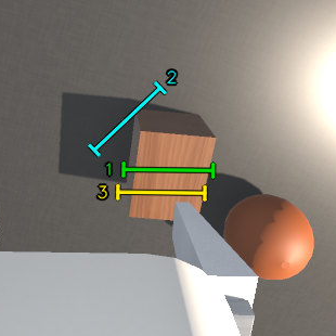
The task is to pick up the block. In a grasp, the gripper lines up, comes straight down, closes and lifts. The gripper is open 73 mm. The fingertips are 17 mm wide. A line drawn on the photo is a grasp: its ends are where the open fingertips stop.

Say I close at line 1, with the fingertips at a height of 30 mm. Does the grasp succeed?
Yes.
